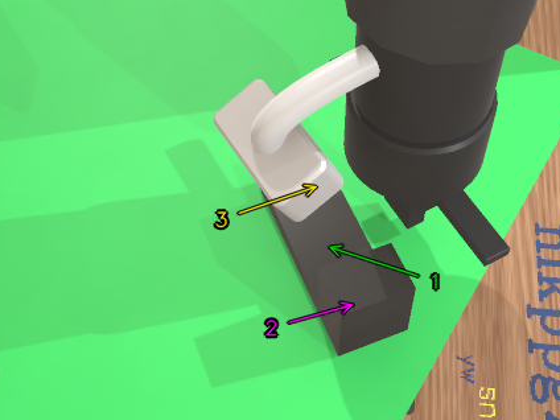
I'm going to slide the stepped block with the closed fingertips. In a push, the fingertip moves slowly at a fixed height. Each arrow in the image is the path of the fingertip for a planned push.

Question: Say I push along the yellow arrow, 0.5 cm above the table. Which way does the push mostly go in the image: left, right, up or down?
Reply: right

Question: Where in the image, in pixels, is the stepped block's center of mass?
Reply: [343, 266]

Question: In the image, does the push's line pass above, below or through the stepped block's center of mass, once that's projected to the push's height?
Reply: Above it

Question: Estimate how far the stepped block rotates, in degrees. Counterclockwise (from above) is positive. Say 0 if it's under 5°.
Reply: -28
